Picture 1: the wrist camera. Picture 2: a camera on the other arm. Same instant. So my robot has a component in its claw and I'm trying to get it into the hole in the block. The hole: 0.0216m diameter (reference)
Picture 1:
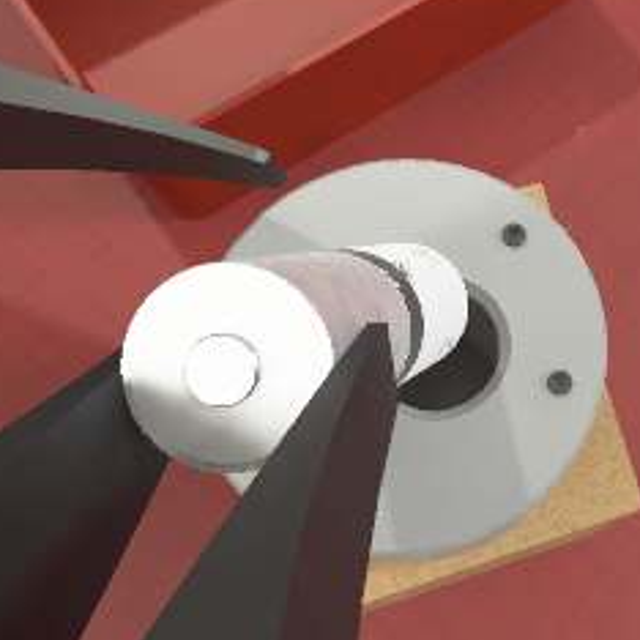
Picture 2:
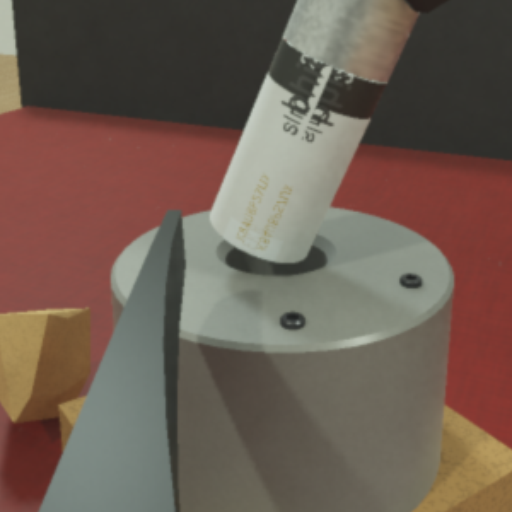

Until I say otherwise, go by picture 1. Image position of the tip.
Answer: [404, 306]

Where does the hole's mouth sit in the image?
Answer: [435, 345]

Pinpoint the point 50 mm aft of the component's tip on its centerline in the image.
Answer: [297, 343]

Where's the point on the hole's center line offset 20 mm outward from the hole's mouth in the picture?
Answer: [430, 317]

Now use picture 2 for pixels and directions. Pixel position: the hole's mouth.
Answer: [276, 249]

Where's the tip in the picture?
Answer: [258, 234]

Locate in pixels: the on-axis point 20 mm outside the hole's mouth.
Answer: [277, 158]

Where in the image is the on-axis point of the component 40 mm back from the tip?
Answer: [338, 50]

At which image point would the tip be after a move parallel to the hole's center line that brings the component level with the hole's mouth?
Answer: [258, 262]

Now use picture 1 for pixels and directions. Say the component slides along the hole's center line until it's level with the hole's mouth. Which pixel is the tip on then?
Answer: [407, 315]

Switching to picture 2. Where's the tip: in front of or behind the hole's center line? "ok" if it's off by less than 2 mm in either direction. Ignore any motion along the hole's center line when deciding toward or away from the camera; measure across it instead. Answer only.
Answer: In front

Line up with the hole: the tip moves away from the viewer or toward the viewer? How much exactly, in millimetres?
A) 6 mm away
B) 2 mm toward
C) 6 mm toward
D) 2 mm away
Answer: A

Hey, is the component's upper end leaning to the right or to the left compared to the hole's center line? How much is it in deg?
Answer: Right, 21.6 degrees

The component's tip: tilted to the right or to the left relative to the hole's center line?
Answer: Left

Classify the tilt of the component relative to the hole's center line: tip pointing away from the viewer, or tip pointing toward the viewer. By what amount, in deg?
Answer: Away, 4.0 degrees

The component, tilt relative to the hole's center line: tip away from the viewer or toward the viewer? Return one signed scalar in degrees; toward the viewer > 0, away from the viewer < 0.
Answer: -4.0

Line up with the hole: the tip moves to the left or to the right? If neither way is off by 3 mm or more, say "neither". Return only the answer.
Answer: Right

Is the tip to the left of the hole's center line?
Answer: Yes

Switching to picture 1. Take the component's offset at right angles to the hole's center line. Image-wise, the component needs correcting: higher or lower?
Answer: Lower

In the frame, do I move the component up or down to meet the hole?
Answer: down
